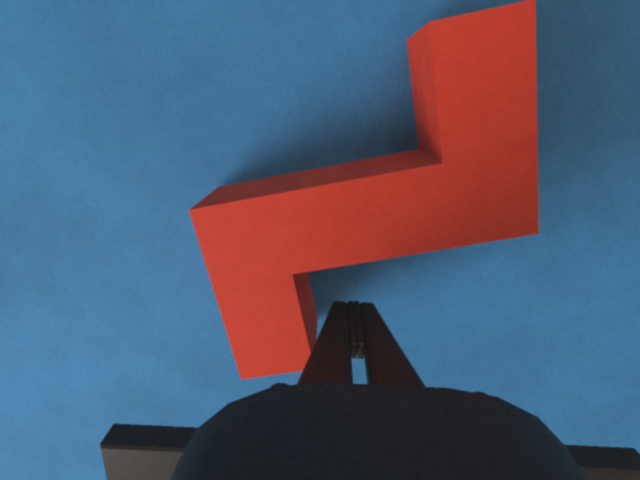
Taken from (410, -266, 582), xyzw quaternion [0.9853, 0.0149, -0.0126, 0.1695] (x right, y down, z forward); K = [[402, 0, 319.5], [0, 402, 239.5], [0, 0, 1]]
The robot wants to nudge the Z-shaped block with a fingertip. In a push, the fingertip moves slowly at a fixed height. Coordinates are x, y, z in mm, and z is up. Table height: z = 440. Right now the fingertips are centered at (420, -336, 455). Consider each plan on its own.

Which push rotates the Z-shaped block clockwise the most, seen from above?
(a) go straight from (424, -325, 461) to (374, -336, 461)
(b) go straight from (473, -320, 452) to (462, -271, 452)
(a)

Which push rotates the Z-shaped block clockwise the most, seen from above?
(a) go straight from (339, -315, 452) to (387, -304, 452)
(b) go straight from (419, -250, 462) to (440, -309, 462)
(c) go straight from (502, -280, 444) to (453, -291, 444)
(b)

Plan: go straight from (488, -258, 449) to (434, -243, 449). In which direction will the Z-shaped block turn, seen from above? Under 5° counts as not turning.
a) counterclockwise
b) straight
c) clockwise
a

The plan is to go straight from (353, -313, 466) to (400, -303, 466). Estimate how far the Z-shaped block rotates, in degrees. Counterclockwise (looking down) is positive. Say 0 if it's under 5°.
0

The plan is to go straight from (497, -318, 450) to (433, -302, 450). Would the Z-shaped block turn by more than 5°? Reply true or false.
true

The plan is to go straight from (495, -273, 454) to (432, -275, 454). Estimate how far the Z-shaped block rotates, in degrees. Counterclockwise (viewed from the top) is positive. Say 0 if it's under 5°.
18

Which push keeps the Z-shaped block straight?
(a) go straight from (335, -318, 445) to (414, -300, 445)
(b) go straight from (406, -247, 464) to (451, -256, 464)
(a)

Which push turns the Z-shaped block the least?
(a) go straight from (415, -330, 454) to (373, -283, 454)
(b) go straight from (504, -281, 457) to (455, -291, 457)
(b)
